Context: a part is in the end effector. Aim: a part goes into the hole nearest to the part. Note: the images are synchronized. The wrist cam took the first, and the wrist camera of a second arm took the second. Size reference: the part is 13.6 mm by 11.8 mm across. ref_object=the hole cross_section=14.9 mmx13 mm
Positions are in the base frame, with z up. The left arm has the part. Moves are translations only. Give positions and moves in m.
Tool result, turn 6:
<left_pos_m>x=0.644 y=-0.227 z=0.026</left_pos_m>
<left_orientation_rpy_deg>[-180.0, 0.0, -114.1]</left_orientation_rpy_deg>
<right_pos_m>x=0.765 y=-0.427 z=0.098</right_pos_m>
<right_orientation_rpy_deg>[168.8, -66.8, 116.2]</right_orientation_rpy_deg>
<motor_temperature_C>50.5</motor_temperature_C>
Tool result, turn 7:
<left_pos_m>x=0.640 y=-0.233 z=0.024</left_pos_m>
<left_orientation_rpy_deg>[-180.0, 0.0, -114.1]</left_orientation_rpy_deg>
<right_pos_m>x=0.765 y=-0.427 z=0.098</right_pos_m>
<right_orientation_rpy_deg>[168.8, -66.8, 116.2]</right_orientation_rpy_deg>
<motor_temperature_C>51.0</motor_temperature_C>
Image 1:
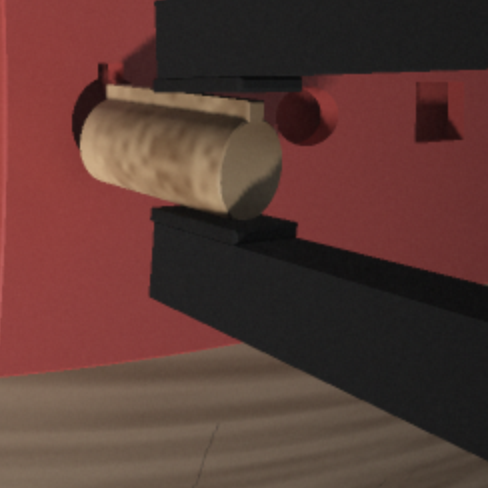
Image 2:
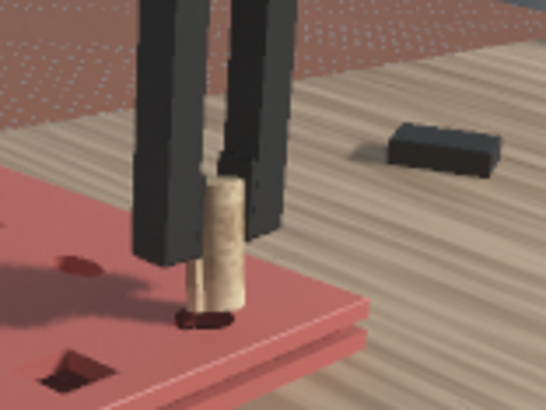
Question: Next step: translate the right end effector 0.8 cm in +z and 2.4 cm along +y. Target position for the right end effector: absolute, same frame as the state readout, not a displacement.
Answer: x=0.765 y=-0.403 z=0.106
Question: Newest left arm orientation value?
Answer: [-180.0, 0.0, -114.1]
